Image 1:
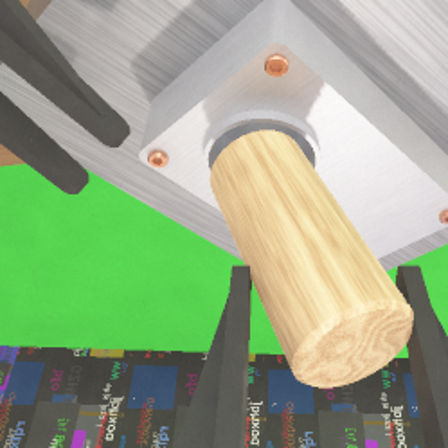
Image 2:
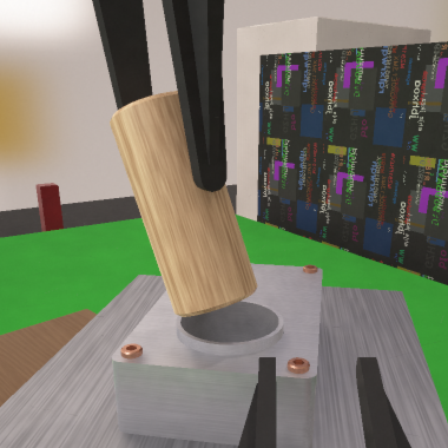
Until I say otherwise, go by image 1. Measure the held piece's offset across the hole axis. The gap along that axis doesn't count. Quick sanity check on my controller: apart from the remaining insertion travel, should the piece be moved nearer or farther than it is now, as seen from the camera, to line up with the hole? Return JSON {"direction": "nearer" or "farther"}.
{"direction": "farther"}
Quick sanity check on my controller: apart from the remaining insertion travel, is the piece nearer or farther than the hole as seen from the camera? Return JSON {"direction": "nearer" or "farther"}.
{"direction": "nearer"}
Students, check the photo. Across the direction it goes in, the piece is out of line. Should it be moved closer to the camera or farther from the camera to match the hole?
Farther
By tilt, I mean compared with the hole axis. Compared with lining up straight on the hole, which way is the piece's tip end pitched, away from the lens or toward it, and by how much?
Away from the lens, 8°
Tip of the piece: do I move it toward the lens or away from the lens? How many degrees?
Toward the lens, 8°
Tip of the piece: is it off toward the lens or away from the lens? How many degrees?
Away from the lens, 8°
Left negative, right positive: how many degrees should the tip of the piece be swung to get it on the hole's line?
21°
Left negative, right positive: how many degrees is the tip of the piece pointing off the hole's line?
-21°
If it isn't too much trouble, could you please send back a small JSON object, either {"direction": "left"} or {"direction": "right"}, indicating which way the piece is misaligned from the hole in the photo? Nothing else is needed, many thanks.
{"direction": "left"}
